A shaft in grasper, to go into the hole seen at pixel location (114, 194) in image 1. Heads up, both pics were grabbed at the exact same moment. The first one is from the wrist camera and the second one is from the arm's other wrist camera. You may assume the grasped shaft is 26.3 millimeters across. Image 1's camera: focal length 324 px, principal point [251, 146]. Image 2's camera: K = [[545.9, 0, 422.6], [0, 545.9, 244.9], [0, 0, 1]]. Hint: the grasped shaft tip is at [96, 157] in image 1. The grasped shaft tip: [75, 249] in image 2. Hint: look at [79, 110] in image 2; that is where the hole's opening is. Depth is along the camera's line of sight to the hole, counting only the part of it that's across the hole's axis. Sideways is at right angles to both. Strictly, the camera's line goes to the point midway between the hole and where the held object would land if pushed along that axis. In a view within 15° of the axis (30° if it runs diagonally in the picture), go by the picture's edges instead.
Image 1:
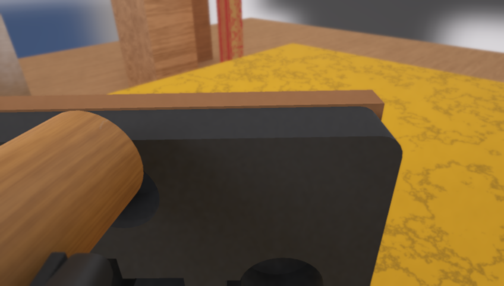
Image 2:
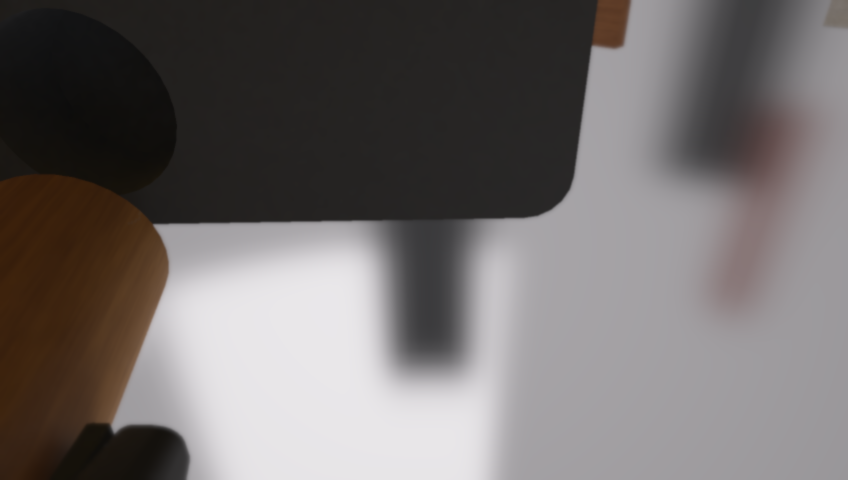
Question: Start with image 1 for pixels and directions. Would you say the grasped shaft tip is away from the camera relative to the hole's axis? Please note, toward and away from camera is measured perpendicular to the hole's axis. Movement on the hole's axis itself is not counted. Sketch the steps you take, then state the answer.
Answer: Image 1: tip at [96, 157], hole at [114, 194]
Image 2: tip at [75, 249], hole at [79, 110]
Let g be the gap along the axis, d the offset away from image 1's camera, and s the offset to the right in image 1
s ≈ -9.3 mm
In image 1 it looks -6.4 mm out along the axis: 0.69 g + 0.72 d + 0.05 s = -6.4
In image 2 it looks 12.8 mm out along the axis: 0.58 g - 0.73 d + 0.37 s = 12.8
Solving: g = 8.0 mm, d = -15.9 mm
Answer: No

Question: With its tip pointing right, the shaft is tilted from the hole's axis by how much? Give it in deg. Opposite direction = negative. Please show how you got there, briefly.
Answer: Tip at [96, 157]
20 mm back along its center line: [38, 206]
If it were straight, that would be at [54, 211]
The difference has a component of 16.5 px left
At about 5.55 px/mm, that's 16.5 / 5.55 = 3.0 mm
Its tail end leans asin(3.0 / 20) = 9° that way, so its tip points right
Answer: 9

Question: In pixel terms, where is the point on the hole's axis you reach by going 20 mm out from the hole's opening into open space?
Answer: [84, 246]

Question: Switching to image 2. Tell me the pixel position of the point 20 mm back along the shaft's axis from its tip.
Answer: [11, 345]

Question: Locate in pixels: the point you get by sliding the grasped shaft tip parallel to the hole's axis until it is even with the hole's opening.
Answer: [102, 223]

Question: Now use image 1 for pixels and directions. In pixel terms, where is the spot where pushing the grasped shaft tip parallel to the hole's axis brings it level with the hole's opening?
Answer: [108, 141]
